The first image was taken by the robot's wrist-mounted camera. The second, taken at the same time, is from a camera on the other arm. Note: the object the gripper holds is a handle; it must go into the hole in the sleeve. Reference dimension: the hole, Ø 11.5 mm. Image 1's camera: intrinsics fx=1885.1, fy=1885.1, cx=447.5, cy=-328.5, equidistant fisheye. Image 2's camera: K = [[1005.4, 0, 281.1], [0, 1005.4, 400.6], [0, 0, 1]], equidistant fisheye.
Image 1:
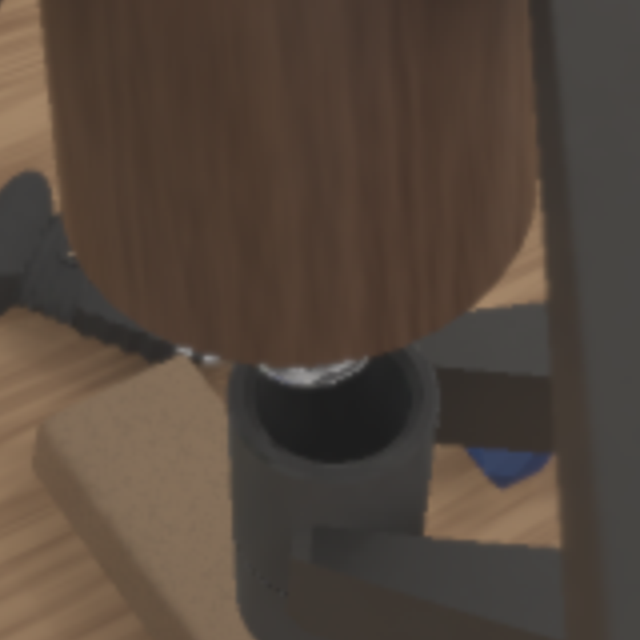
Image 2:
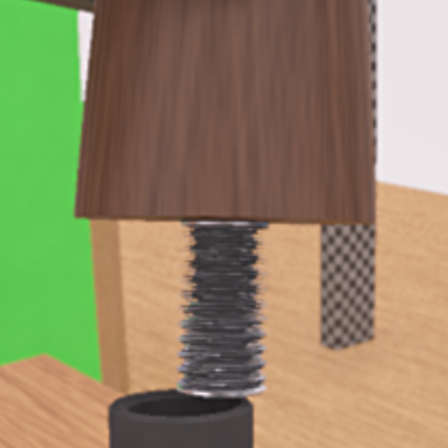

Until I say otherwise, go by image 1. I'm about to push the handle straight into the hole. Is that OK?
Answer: No. Tilt the handle's back end 3° right, pivoting on its tip. Move the handle 0.0018 m right and 0.0044 m closer to the camera. Then slide it straight in.
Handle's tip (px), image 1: (310, 337)
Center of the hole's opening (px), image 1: (333, 391)
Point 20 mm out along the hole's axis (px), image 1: (339, 225)
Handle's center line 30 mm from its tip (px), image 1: (288, 52)
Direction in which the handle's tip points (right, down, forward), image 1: [0.00, 0.84, 0.55]
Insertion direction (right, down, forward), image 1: [-0.07, 0.82, 0.57]
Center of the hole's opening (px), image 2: (180, 402)
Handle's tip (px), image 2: (221, 391)
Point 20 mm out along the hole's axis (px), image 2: (177, 212)
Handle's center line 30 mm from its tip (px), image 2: (228, 111)
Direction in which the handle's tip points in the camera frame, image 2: [-0.03, 0.99, 0.15]
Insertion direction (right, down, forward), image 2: [0.00, 0.98, 0.22]
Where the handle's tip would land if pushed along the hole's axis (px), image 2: (221, 398)
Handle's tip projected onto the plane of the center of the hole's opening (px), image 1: (310, 342)
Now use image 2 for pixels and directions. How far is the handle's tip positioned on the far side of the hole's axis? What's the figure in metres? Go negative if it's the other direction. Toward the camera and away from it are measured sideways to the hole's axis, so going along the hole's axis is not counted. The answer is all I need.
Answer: 0.0017
